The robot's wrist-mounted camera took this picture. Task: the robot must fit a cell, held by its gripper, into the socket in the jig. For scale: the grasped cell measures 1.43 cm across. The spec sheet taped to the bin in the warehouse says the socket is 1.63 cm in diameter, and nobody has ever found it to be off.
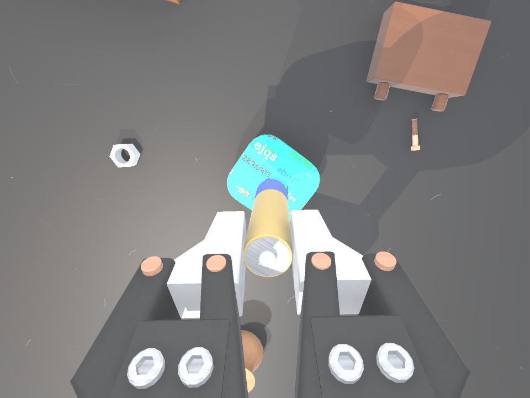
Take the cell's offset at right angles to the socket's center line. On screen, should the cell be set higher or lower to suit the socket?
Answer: lower

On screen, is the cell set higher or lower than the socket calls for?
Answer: higher

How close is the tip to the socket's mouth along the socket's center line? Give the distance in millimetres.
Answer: Can't tell exactly from nearly end-on: about 19 to 34 mm. A side view would settle it.
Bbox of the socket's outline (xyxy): [259, 177, 288, 205]
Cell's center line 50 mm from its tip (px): (267, 257)
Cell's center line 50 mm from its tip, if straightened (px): (271, 239)
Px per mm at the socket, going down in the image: 1.7

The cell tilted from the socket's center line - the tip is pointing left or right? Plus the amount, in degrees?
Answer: Right, 1.4°

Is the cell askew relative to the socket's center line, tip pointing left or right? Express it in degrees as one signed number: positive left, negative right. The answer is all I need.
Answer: -1.4
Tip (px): (271, 193)

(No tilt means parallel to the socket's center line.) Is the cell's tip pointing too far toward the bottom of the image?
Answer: No
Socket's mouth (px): (273, 191)

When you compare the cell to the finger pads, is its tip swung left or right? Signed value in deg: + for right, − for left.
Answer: 2.6

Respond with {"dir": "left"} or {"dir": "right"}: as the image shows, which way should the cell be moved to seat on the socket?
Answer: {"dir": "right"}
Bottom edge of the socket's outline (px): (273, 205)
